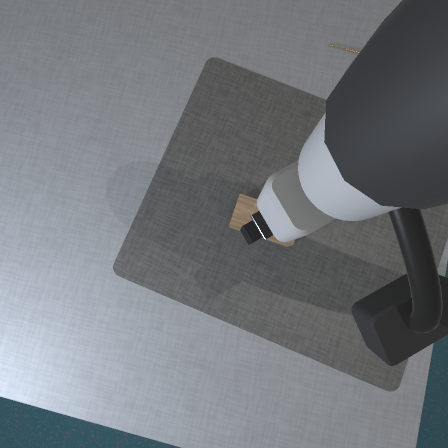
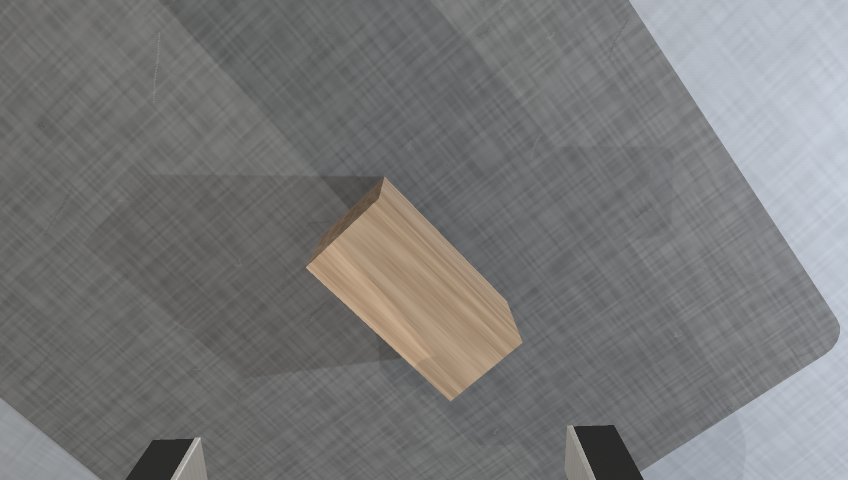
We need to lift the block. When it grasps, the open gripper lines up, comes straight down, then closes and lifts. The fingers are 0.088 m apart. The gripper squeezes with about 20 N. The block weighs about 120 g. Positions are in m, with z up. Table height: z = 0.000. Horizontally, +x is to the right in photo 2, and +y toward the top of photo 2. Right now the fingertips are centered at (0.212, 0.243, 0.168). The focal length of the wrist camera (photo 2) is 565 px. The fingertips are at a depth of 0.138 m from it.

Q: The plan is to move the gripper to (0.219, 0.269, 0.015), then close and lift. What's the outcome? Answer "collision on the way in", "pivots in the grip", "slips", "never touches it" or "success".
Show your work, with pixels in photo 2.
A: Open fingertips: (323, 203) and (503, 198)
Their height above the table: 0.015 m
Way in: clear.
The fingers overlap it by 0.033 m from their tips.
They meet a corner or a slope.
That's too steep for friction to hold.
Answer: slips
